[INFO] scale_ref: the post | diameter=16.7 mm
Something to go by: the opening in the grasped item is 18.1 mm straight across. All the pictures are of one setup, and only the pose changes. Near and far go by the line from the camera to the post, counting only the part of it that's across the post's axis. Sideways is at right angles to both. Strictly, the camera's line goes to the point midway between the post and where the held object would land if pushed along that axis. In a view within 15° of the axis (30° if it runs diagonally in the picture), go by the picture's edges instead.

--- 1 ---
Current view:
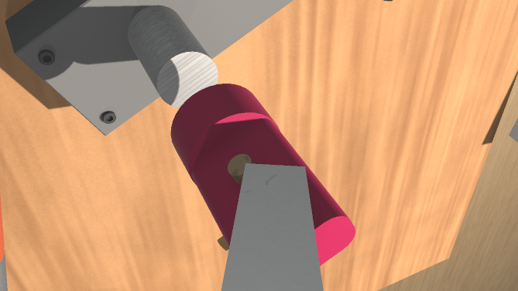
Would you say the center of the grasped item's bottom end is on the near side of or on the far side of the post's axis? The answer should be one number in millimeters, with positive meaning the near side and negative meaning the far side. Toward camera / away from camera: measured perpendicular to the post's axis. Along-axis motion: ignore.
-0.6
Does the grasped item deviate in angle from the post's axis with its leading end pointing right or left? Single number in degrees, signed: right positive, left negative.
0
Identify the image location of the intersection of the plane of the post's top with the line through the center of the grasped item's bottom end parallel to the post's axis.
(188, 82)

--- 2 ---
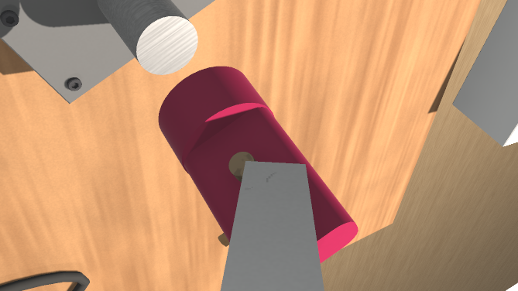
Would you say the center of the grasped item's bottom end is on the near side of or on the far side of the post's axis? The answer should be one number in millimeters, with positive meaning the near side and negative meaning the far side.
1.1
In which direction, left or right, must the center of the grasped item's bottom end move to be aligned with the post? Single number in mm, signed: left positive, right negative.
-1.9
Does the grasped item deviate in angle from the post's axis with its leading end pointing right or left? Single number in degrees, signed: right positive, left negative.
3
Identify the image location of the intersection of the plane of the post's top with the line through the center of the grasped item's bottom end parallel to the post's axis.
(159, 48)

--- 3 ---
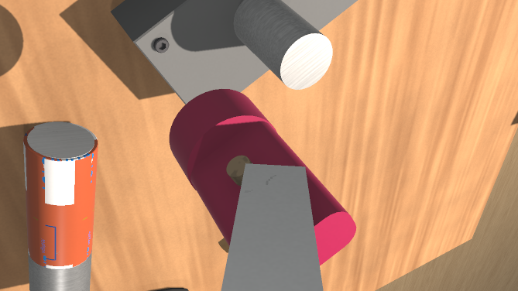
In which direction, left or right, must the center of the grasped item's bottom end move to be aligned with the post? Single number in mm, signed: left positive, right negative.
-29.1
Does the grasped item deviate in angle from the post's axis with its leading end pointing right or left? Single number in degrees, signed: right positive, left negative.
1
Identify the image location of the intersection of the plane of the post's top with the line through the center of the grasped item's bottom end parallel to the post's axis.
(197, 109)

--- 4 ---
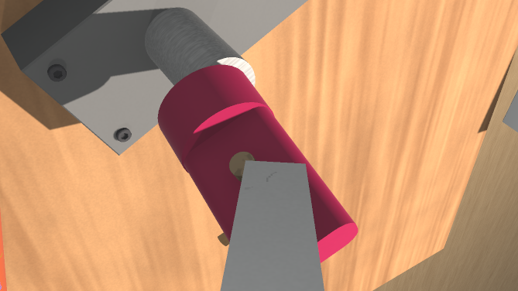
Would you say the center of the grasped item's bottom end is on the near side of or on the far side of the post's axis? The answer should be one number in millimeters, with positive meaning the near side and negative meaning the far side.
3.2
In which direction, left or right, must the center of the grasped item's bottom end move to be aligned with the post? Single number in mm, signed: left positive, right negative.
-5.7
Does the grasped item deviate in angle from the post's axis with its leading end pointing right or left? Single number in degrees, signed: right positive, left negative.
7
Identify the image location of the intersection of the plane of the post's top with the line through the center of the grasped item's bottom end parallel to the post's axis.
(199, 98)

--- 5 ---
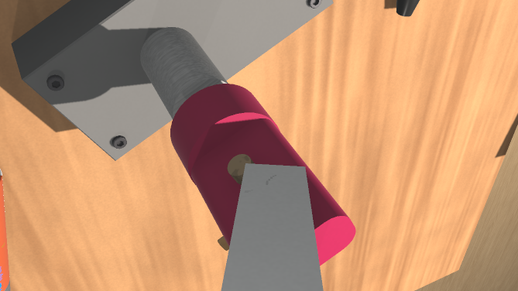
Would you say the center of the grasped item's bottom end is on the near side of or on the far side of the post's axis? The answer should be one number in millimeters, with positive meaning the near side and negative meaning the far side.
0.0
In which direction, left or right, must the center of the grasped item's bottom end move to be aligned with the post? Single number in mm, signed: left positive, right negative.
0.0
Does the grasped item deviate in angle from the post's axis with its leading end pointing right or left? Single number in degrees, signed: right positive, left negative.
0
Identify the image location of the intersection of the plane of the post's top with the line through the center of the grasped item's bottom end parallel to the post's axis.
(205, 108)
